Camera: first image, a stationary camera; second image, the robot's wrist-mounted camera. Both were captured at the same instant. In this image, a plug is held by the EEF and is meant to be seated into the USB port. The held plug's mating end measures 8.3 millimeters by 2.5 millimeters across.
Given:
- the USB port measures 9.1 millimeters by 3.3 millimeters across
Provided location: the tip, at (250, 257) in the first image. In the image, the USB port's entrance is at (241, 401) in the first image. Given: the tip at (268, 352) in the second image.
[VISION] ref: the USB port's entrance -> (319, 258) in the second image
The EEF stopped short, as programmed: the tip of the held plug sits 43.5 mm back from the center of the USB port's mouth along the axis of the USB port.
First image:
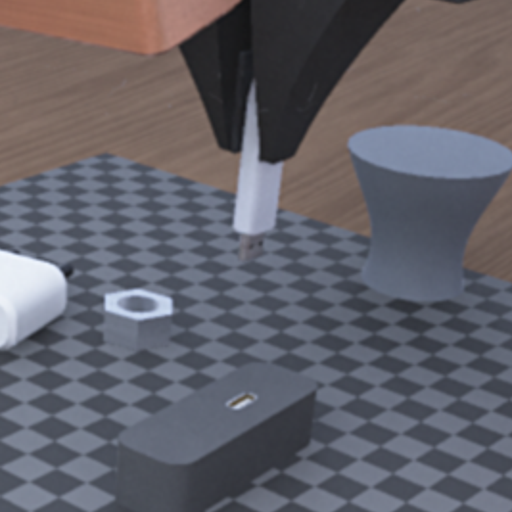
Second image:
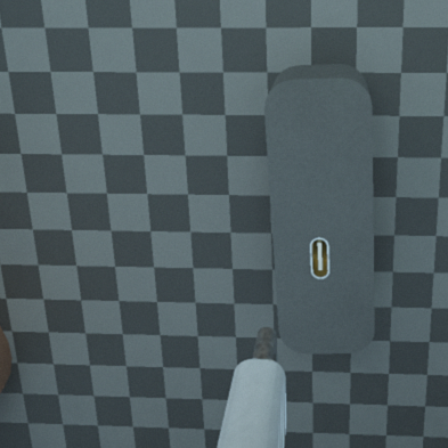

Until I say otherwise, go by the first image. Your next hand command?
Move the plug 1.4 mm right and 12.5 mm away from the camera. Then slide it straight in.
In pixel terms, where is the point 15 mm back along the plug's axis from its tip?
(257, 195)
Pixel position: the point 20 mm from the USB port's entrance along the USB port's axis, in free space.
(249, 328)
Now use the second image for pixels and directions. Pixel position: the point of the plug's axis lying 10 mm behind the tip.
(258, 414)
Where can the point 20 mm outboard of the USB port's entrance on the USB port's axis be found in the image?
(317, 316)
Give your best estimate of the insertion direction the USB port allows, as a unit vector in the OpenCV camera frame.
[0.05, -0.27, 0.96]
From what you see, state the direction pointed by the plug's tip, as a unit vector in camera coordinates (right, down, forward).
[0.05, -0.31, 0.95]
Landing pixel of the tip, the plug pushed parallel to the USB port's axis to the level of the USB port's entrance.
(291, 210)
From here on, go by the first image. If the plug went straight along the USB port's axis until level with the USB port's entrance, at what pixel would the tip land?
(233, 423)
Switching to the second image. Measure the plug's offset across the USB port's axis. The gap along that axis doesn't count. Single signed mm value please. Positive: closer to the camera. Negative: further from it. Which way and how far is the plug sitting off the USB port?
10.5
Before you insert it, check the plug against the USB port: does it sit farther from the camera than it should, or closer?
Closer
